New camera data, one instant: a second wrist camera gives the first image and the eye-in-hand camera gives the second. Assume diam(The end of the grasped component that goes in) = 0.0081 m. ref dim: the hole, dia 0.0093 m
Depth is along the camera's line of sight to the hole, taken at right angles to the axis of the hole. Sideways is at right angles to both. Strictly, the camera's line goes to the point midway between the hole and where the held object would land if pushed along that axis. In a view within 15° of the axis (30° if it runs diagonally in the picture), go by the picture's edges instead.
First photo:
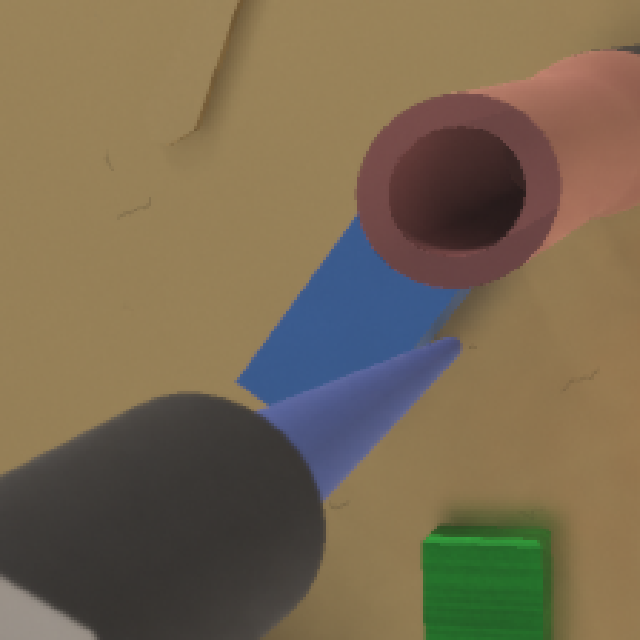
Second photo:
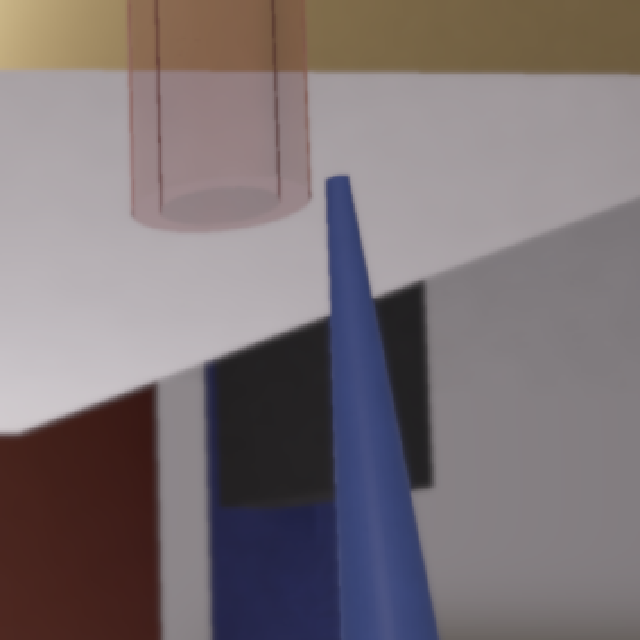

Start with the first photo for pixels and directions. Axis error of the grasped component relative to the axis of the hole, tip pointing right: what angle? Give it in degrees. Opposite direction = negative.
4

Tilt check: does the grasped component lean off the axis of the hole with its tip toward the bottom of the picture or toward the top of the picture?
Up

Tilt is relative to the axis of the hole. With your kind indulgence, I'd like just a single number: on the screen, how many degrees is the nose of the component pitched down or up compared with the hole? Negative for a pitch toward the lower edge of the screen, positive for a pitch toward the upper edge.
+2°

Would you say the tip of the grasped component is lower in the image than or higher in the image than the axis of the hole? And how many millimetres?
11.0 mm lower
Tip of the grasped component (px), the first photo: [450, 347]
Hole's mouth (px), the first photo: [455, 192]
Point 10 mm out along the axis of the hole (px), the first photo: [425, 204]
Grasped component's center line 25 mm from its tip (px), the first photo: [338, 422]
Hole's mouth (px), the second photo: [219, 206]
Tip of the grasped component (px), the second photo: [337, 178]
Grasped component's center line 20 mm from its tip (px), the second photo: [367, 449]
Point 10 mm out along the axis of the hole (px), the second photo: [222, 327]
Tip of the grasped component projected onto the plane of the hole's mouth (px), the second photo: [336, 163]
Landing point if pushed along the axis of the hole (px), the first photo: [453, 345]
